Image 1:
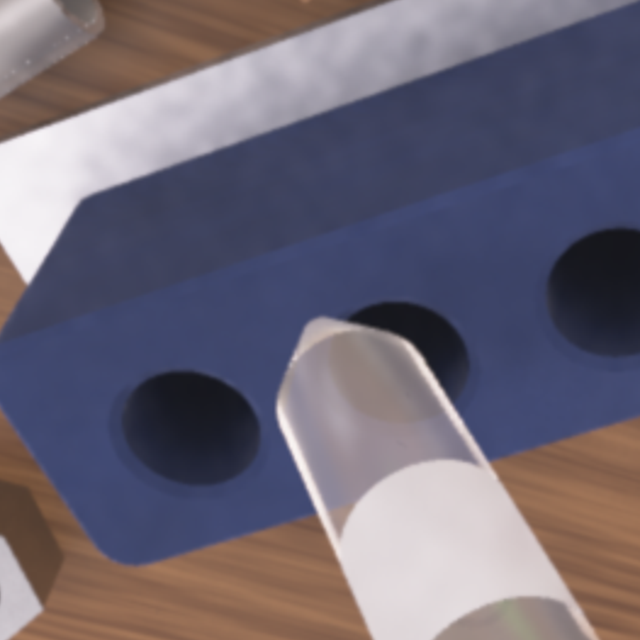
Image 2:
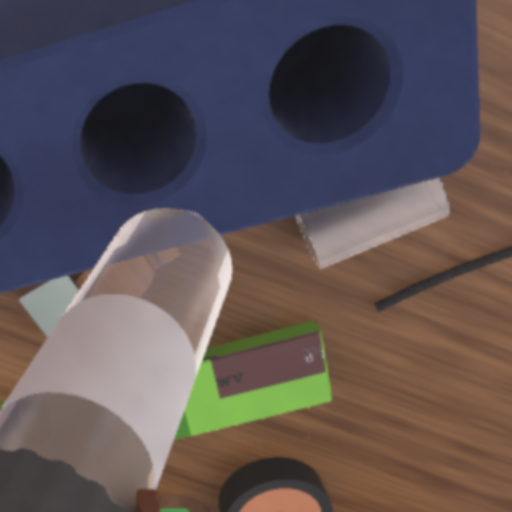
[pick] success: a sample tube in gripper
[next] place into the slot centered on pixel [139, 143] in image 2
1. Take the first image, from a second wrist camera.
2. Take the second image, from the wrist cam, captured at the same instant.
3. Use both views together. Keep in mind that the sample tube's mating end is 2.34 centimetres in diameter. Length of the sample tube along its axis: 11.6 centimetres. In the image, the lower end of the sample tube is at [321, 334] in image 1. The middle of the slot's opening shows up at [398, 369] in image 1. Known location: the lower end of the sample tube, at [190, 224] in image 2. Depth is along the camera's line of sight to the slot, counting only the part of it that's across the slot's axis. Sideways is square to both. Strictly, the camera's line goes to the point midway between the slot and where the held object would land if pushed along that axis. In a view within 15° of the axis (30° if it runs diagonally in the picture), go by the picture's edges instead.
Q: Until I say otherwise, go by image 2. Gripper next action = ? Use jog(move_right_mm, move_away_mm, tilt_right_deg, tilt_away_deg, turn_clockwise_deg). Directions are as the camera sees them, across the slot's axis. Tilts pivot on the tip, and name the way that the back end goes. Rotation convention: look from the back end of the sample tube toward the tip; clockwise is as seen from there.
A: jog(-4.0, -16.6, 18, 9, 0)
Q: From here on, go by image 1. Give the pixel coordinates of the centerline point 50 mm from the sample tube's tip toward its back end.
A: [411, 505]
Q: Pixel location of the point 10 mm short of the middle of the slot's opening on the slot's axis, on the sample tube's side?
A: [394, 400]
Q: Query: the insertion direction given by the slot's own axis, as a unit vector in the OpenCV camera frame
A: [-0.03, -0.59, 0.81]
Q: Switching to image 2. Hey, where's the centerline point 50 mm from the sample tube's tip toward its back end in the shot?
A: [132, 338]
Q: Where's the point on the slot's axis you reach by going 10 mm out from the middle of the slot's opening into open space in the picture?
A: [145, 160]
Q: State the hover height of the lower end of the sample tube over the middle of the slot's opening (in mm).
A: 10.9 mm
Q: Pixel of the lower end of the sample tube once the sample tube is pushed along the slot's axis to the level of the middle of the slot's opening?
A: [181, 203]
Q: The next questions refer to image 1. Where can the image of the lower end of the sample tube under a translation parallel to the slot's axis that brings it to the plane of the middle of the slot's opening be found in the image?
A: [328, 302]
